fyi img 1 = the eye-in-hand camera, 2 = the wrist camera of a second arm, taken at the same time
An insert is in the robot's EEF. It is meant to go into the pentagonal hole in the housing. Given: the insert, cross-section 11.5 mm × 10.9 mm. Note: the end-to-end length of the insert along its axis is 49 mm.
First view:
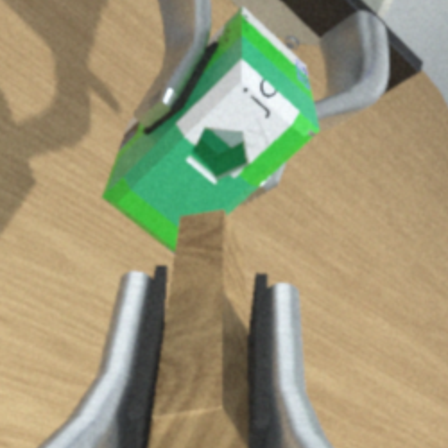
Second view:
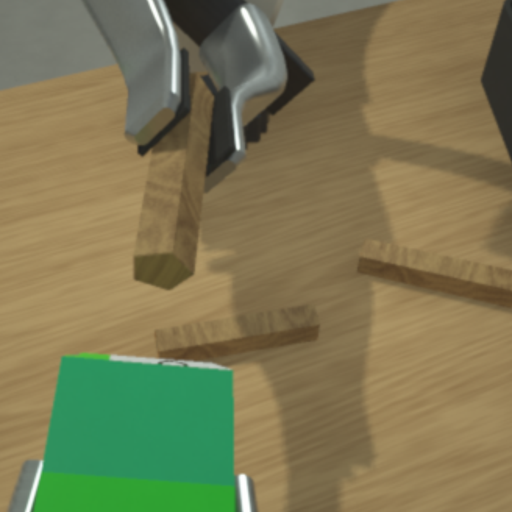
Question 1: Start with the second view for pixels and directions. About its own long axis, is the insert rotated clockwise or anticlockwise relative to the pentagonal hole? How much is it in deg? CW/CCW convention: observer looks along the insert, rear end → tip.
anticlockwise, 17 deg
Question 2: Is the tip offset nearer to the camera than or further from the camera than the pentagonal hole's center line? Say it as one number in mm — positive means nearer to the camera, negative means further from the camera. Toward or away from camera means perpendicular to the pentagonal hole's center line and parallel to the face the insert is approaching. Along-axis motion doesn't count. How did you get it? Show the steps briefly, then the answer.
The second view: tip at (160, 271), pentagonal hole at (149, 413)
The first view: tip at (207, 239), pentagonal hole at (219, 154)
Let g be the gap along the axis, d the offset away from the second view's camera, and s the offset to the right in the second view
s ≈ 0.0 mm
In the second view it looks 25.0 mm out along the axis: 0.87 g - 0.5 d = 25.0
In the first view it looks 14.1 mm out along the axis: 0.44 g + 0.69 d - 0.58 s = 14.1
Solving: g = 29.6 mm, d = 1.5 mm
Answer: -1.5
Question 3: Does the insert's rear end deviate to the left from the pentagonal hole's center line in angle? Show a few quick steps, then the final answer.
Tip at (160, 271)
30 mm back along its center line: (177, 153)
If it were straight, that would be at (168, 163)
The difference has a component of 7.7 px to the right
At about 4.92 px/mm, that's 7.7 / 4.92 = 1.6 mm
Its rear end leans asin(1.6 / 30) = 3° that way, so its tip points to the left
Answer: no
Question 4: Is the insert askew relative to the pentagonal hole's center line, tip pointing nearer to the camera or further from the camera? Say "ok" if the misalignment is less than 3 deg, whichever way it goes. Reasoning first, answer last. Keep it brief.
Tip at (160, 271)
30 mm back along its center line: (177, 153)
If it were straight, that would be at (168, 163)
The difference has a component of 10.5 px nearer to the camera
At about 3.99 px/mm, that's 10.5 / 3.99 = 2.6 mm
Its rear end leans asin(2.6 / 30) = 5° that way, so its tip points further from the camera
Answer: further
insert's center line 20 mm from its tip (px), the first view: (203, 303)
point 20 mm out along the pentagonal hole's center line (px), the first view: (215, 203)
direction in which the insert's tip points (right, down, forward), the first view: [-0.05, -0.31, 0.95]
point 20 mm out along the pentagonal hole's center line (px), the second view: (157, 309)
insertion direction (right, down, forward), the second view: [-0.04, 0.80, -0.60]
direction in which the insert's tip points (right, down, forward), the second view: [-0.10, 0.85, -0.53]
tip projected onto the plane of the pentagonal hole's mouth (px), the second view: (149, 418)
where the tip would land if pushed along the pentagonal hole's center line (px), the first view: (214, 159)
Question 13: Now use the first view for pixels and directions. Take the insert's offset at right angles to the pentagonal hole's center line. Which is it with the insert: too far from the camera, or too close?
Too far from the camera, 1.2 mm.
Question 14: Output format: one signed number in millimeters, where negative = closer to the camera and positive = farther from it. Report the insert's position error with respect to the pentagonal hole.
1.2
